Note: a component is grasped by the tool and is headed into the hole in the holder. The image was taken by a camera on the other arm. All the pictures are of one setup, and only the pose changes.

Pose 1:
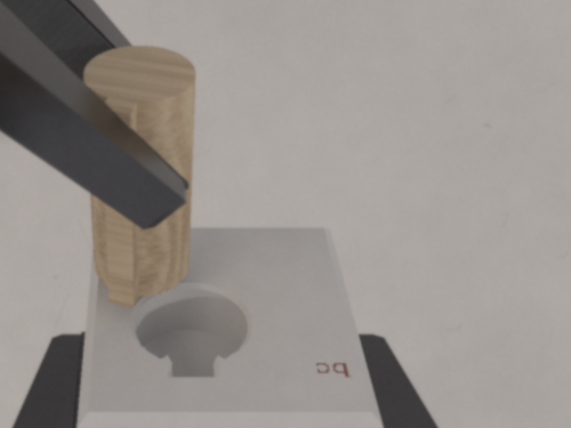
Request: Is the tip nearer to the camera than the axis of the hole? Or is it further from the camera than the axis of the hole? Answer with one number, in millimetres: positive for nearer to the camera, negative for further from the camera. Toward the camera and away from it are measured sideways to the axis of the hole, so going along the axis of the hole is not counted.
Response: -10.0
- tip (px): (141, 262)
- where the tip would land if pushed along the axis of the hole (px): (141, 276)

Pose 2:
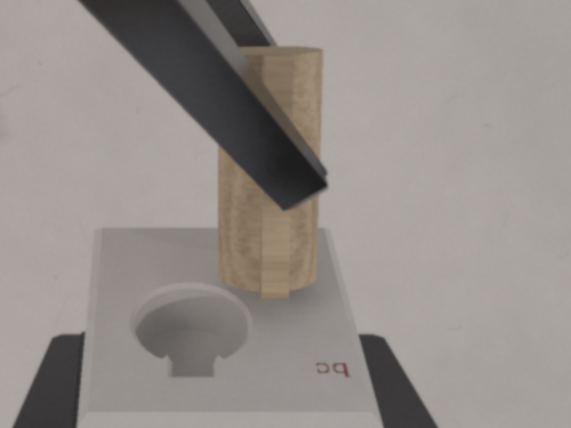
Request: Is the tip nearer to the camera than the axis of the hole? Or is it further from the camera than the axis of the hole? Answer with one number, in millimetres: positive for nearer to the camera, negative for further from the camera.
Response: -7.7
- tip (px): (266, 275)
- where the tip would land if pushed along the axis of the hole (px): (265, 292)

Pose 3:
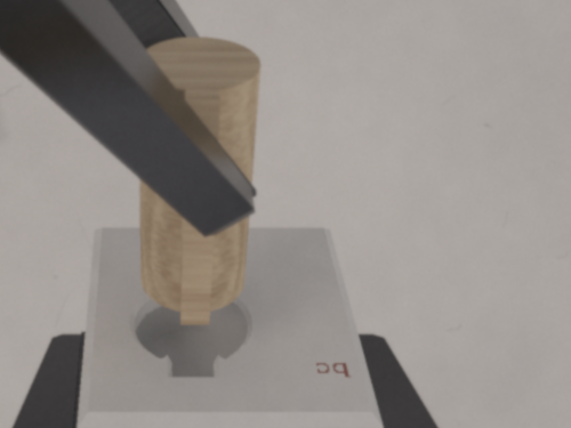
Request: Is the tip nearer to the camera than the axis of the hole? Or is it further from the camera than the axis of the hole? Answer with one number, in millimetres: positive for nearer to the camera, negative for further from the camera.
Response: 0.0
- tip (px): (192, 278)
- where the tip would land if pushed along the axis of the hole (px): (191, 321)

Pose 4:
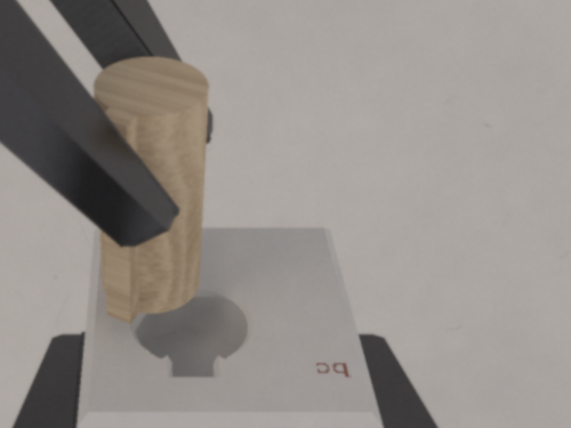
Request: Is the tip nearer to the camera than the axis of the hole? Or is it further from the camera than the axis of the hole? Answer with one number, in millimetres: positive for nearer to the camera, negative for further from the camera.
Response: -5.8
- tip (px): (150, 279)
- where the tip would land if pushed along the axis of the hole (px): (150, 294)

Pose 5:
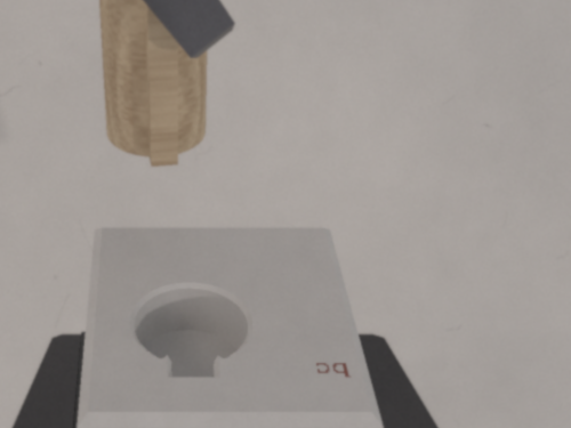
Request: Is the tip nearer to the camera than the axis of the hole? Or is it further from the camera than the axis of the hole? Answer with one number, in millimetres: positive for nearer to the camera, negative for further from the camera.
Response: -16.9
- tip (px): (156, 130)
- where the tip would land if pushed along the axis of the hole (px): (155, 249)

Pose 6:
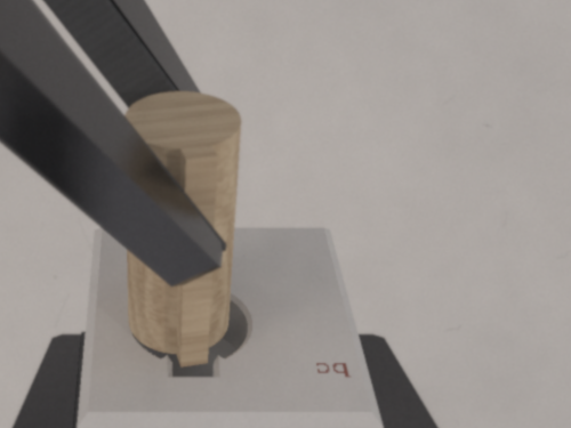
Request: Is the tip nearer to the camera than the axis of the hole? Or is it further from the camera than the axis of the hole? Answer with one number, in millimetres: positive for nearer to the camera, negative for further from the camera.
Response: 0.0
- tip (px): (178, 319)
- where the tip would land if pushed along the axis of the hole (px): (178, 320)

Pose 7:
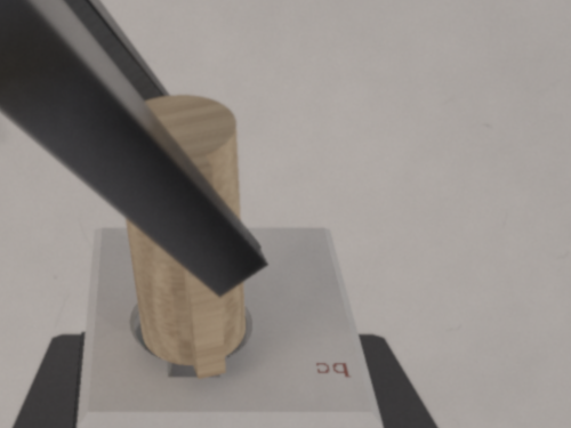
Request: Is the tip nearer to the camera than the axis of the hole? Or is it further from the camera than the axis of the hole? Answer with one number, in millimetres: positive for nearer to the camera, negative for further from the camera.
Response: 3.9
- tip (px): (193, 326)
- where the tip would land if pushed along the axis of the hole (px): (193, 340)

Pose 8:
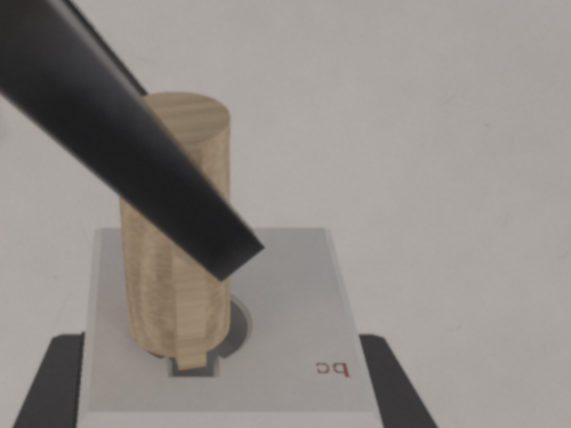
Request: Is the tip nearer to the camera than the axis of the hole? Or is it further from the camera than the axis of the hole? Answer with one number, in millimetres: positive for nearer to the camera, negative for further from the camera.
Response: 1.2
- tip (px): (179, 322)
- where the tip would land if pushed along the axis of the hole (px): (179, 326)
